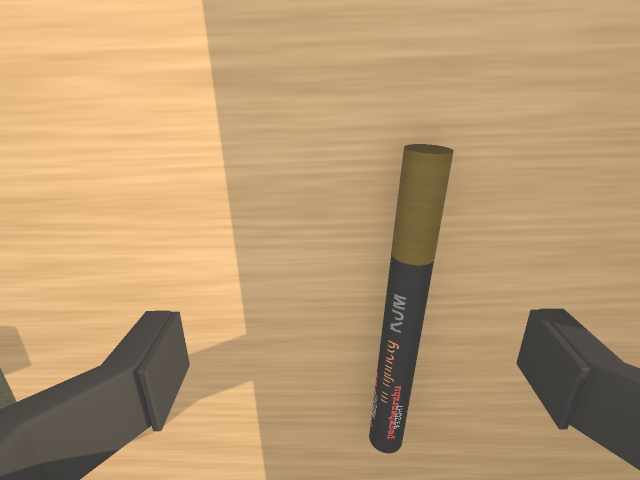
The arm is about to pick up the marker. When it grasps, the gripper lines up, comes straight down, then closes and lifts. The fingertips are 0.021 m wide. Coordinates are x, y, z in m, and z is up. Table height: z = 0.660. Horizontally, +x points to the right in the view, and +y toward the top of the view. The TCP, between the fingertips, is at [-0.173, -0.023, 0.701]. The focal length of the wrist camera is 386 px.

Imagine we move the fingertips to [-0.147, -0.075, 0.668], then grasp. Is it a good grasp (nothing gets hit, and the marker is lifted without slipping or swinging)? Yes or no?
Yes

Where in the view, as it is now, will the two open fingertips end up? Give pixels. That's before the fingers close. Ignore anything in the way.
[282, 383] and [519, 382]

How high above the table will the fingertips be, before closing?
0.008 m

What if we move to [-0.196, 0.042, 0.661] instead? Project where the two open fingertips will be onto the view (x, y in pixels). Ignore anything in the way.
[125, 108] and [437, 106]
